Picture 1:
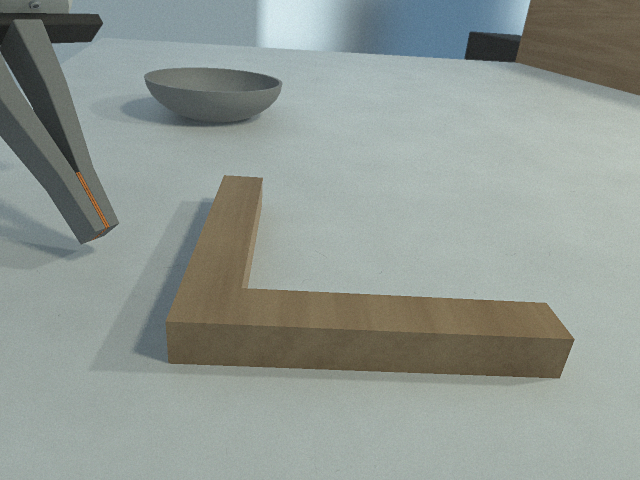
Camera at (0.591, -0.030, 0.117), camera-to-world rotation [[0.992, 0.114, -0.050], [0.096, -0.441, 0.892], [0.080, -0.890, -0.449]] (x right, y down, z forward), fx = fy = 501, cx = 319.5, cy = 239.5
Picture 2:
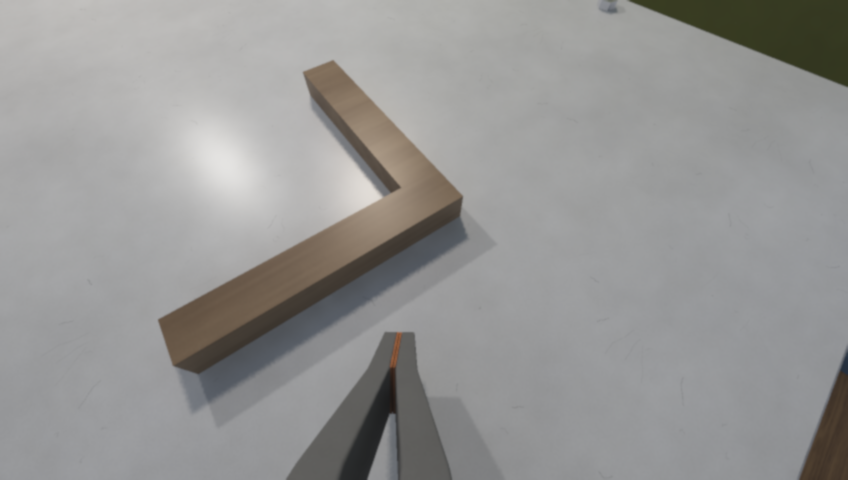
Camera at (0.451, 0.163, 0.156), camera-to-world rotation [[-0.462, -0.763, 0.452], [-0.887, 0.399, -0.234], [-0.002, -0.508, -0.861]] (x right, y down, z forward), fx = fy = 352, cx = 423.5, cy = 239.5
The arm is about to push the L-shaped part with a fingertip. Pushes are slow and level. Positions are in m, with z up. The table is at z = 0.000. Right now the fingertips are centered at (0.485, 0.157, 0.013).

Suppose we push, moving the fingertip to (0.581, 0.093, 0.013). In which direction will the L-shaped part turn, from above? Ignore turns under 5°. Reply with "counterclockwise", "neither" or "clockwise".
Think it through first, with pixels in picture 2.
The push goes from (399, 351) to (428, 142).
In picture 2, it goes mostly up.
The center of mass is at (348, 192). Projected to the push's height, it's at (346, 186).
The push's line passes right of the center of mass.
Pushing up, right of the center of mass, turns it counterclockwise.
Answer: counterclockwise

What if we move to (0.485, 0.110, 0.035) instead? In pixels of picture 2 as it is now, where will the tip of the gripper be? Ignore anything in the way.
(508, 279)

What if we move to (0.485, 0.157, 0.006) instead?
(400, 355)

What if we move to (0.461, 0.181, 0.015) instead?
(366, 446)

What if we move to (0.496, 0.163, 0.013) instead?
(374, 333)
